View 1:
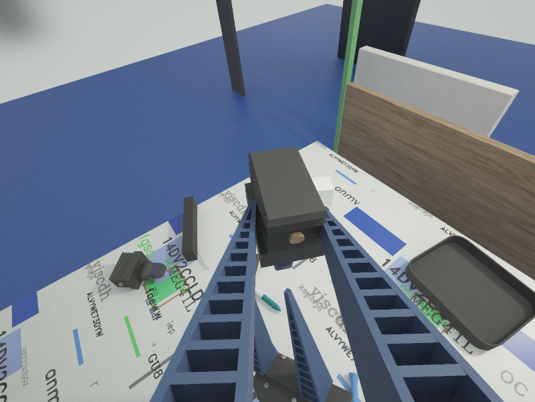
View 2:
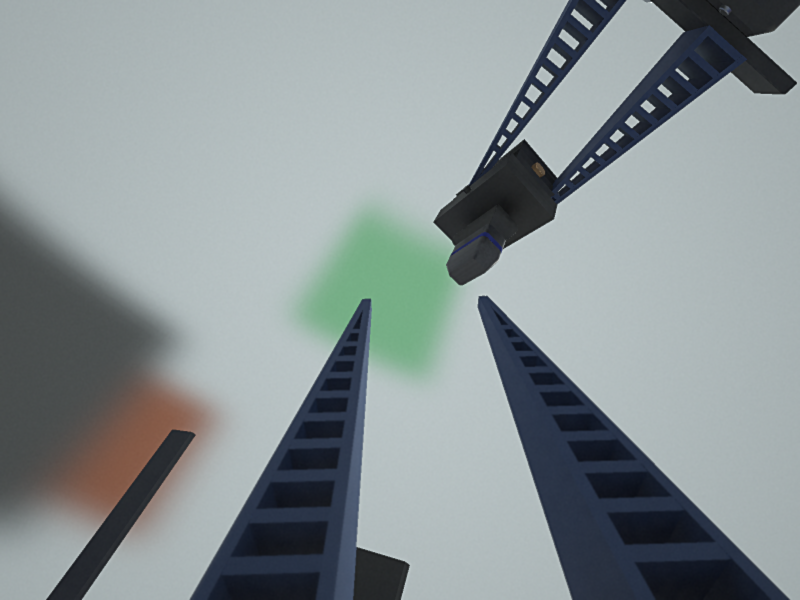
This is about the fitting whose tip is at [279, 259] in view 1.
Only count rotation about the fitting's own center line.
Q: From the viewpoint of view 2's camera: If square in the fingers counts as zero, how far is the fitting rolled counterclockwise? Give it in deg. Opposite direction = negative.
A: -11
